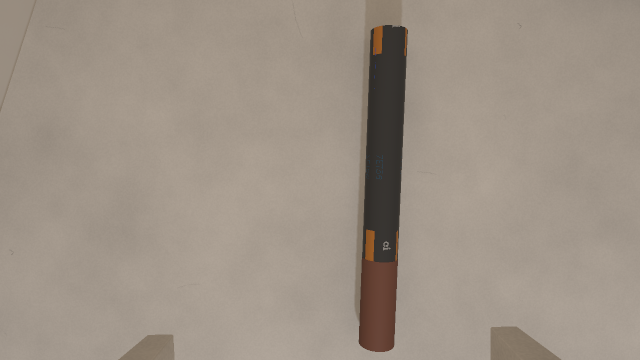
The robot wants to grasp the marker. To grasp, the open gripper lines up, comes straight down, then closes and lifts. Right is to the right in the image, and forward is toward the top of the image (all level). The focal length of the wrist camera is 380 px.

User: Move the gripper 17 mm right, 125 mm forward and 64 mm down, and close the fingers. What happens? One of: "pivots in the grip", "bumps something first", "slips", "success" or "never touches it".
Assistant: never touches it
